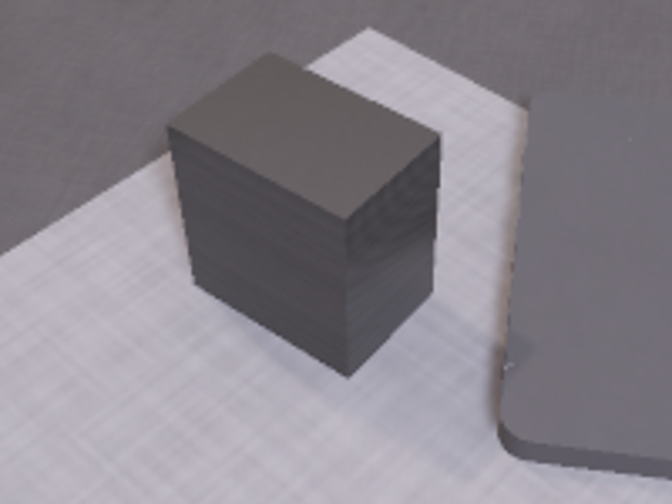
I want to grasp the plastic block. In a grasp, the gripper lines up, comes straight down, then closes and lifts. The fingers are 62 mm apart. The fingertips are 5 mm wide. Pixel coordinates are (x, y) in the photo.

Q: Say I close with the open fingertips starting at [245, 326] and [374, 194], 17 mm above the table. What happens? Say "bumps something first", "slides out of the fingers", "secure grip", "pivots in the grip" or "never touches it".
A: secure grip
